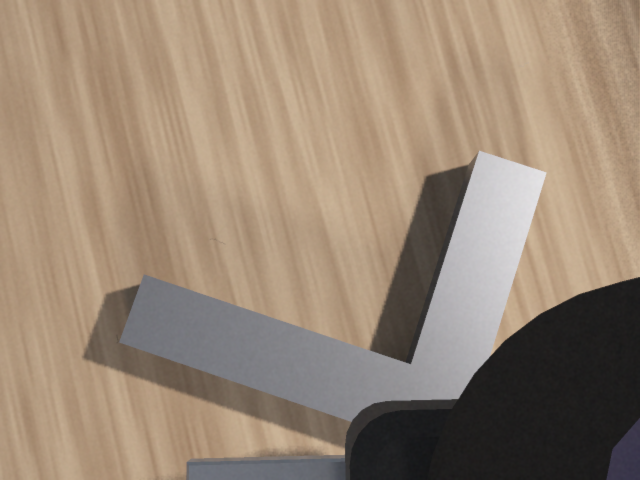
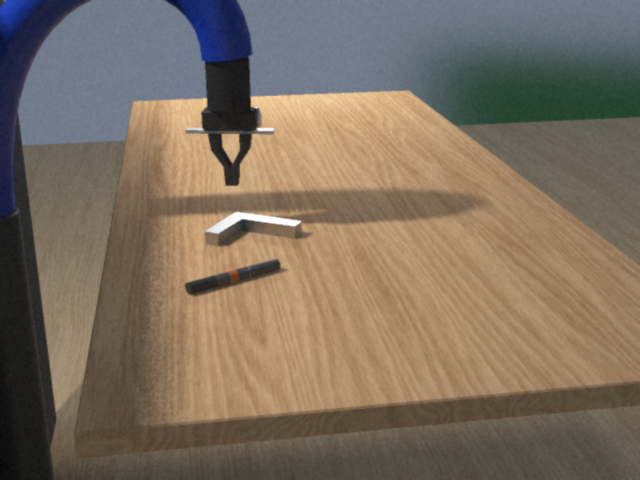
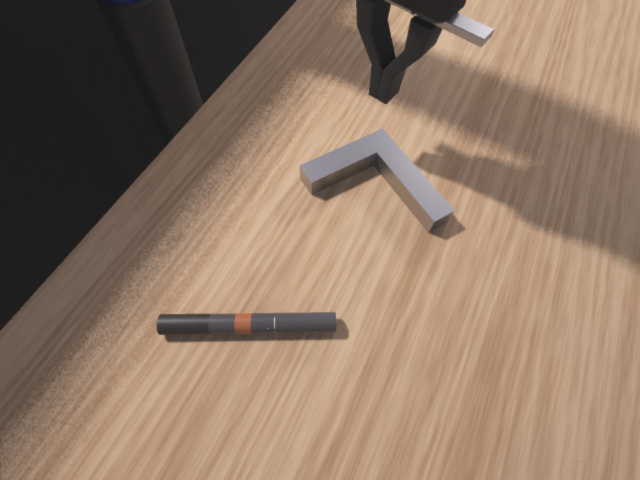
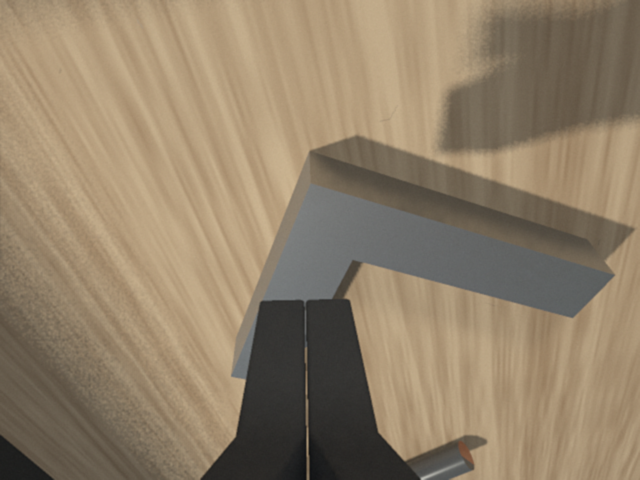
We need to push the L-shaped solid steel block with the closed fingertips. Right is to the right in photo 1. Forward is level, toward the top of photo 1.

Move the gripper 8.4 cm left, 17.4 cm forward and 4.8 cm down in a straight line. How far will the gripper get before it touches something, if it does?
All the way
